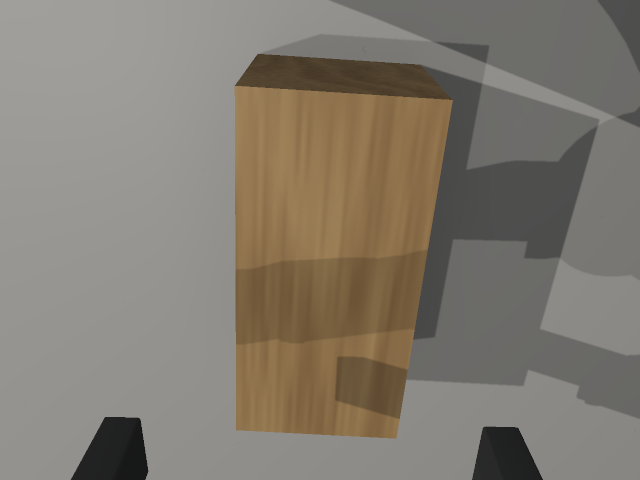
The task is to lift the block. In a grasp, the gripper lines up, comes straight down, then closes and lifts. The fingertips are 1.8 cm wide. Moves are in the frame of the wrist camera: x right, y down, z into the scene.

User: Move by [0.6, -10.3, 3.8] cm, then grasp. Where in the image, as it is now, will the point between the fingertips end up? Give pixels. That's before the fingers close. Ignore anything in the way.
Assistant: [332, 70]

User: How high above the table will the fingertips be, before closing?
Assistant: 2.3 cm

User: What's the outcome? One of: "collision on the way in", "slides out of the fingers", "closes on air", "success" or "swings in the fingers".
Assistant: success
